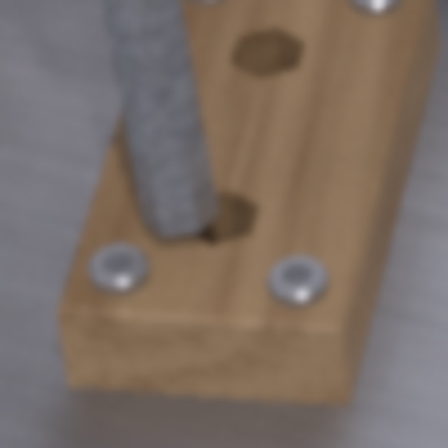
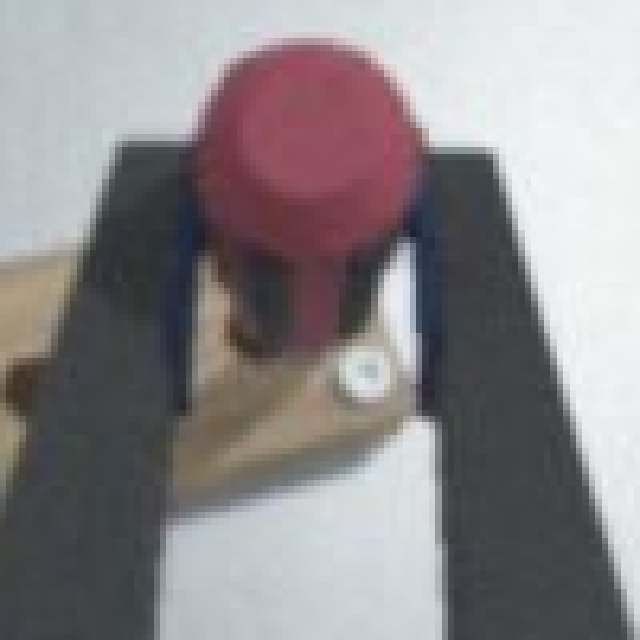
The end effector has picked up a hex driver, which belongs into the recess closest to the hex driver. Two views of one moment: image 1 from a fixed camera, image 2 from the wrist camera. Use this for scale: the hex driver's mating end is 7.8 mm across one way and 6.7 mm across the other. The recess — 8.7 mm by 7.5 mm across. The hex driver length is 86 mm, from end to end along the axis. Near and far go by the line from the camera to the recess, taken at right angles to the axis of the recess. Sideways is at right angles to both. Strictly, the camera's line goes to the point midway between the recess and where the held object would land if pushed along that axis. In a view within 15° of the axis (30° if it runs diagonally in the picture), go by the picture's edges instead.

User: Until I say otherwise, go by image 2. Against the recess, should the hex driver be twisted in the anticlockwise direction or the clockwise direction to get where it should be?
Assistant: anticlockwise
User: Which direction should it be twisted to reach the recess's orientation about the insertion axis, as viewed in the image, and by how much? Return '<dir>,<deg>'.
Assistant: counterclockwise,19
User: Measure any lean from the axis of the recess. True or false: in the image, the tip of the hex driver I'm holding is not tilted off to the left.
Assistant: True
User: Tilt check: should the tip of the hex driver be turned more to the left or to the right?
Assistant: left
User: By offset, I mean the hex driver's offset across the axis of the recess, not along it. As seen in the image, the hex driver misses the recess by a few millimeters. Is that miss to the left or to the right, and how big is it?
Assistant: To the right, 5 mm
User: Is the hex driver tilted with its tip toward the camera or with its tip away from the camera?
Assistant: It's tilted 14° with its tip away from the camera.
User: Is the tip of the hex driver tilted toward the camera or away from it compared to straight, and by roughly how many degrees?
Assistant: Away from the camera, 14°
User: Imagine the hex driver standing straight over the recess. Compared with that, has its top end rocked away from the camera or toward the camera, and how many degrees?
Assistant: Toward the camera, 14 degrees.
